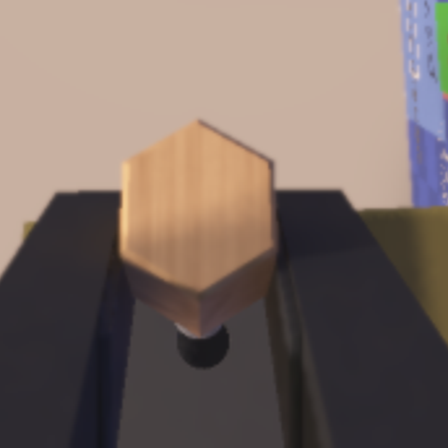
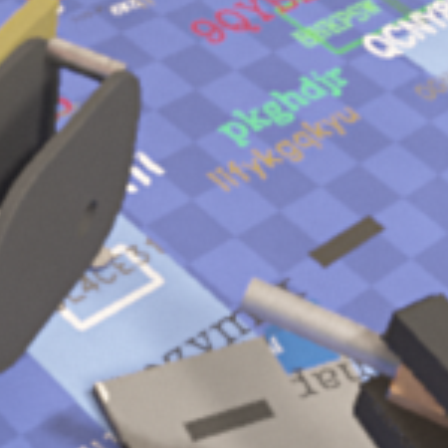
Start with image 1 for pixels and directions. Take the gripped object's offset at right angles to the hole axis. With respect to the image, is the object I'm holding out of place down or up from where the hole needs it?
down
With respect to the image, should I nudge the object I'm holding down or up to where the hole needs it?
up
